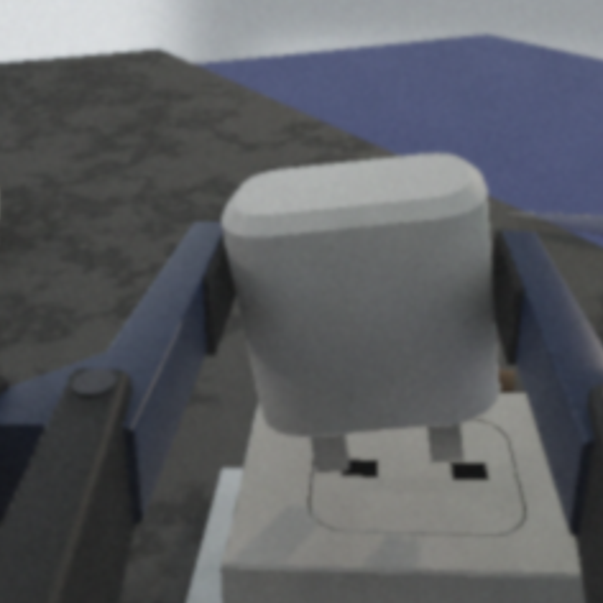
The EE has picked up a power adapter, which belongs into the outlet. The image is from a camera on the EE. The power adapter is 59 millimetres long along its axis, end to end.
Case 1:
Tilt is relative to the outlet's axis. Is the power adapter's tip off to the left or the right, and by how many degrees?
The right, 8°
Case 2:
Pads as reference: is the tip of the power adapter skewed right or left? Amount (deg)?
Right, 8 degrees
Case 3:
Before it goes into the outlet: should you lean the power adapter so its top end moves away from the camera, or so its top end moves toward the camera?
away
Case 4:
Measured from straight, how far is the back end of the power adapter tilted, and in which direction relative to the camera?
3°, toward the camera
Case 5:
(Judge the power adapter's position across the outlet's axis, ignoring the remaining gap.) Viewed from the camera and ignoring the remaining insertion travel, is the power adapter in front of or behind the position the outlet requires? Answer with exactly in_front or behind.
in_front
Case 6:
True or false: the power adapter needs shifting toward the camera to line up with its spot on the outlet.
False
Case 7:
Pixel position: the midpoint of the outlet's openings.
[414, 469]
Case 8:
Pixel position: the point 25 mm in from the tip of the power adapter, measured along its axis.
[375, 353]
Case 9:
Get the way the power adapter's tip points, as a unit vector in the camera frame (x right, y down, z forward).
[0.12, 0.92, 0.38]
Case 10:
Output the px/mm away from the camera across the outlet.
3.5
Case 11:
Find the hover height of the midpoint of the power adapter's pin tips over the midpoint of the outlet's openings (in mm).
5.7 mm
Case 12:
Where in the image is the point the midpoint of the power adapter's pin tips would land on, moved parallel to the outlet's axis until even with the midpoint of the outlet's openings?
[388, 484]
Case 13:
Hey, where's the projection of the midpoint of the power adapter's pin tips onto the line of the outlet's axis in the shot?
[416, 446]
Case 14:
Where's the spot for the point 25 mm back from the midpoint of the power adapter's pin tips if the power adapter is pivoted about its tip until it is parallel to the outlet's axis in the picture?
[395, 350]
